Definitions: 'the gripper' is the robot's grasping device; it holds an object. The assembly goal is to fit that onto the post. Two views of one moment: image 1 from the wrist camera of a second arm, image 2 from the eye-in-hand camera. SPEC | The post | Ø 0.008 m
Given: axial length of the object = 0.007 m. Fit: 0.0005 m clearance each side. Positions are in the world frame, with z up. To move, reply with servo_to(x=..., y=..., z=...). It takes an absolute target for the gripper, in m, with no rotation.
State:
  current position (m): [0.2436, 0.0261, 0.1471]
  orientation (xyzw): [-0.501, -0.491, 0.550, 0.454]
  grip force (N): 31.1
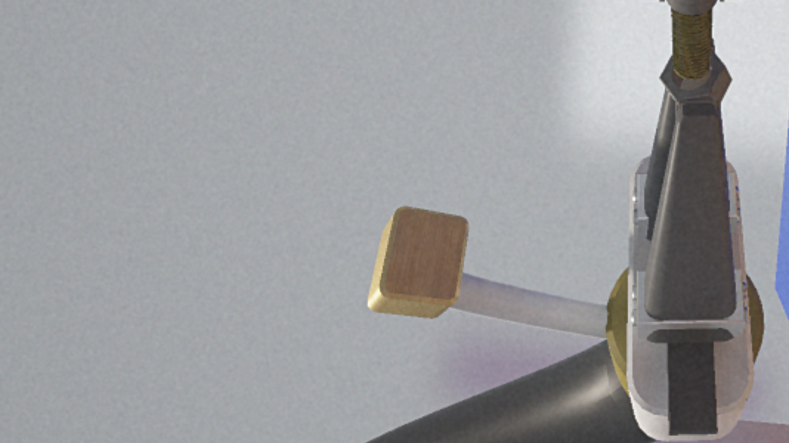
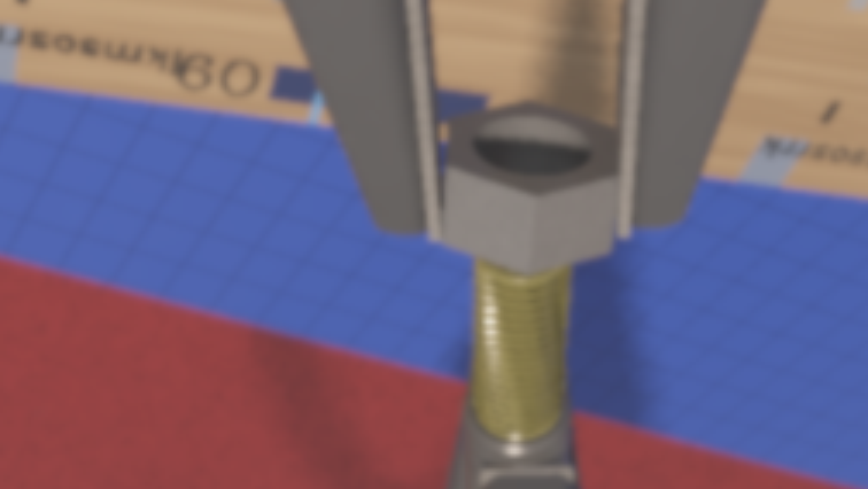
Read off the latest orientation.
[-0.501, -0.491, 0.550, 0.454]
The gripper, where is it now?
[0.2436, 0.0261, 0.1471]
